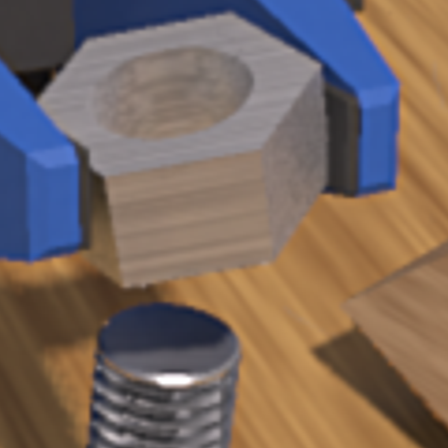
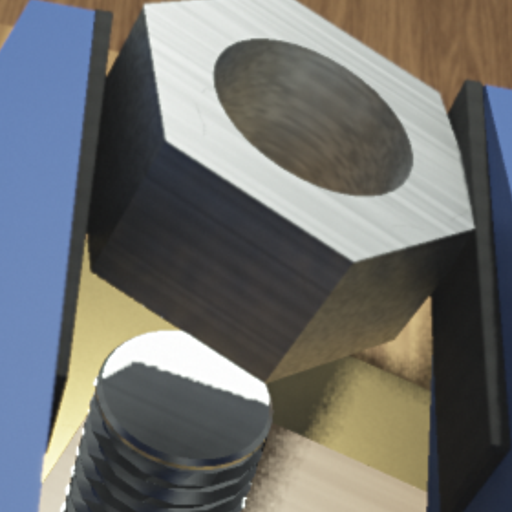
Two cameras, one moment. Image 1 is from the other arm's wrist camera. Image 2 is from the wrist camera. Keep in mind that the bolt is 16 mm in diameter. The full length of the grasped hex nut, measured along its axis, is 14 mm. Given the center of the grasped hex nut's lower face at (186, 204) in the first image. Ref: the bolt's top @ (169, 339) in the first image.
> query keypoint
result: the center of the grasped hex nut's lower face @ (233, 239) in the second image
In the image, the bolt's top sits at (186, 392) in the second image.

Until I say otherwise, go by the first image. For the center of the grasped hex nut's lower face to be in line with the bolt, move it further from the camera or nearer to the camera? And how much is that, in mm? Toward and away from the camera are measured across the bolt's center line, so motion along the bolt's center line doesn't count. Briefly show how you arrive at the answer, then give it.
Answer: The first image: bottom at (186, 204), bolt at (169, 339)
The second image: bottom at (233, 239), bolt at (186, 392)
Let g be the gap along the axis, d the offset away from the first image's camera, and s the offset to the right in the first image
s ≈ 0.3 mm
In the first image it looks 13.9 mm out along the axis: 0.84 g + 0.55 d = 13.9
In the second image it looks 12.5 mm out along the axis: 0.7 g - 0.68 d + 0.22 s = 12.5
Solving: g = 17.0 mm, d = -0.7 mm
Final answer: Further, 0.7 mm

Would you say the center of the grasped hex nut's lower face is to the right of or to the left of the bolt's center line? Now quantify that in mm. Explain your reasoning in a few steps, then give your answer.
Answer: Bottom at (186, 204), bolt at (169, 339)
Gap along the axis ≈ 17.1 mm
Pushed straight on, it lands at (171, 343)
Its miss has a component of 3.1 px to the right
Scale that way ≈ 9.4 px/mm
Offset = 3.1 / 9.4 = 0.3 mm
Final answer: Right, 0.3 mm

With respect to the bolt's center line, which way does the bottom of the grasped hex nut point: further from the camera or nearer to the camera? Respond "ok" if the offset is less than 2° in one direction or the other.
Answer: Further

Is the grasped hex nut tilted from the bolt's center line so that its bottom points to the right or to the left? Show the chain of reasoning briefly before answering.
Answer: Bottom at (186, 204)
10 mm back along its center line: (174, 122)
If it were straight, that would be at (195, 117)
The difference has a component of 20.2 px to the left
At about 10.08 px/mm, that's 20.2 / 10.08 = 2.0 mm
Its back end leans asin(2.0 / 10) = 12° that way, so its bottom points to the right
Final answer: Right
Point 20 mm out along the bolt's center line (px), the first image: (185, 175)
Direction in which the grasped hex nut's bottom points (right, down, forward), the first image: [0.23, 0.73, 0.65]
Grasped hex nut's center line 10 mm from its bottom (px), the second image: (291, 149)
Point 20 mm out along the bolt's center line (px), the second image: (241, 217)
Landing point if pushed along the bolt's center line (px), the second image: (187, 386)

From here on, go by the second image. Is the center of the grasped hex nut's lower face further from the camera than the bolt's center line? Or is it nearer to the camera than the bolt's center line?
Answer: Further

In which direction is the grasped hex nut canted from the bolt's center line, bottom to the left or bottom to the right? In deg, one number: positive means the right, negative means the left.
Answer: -13
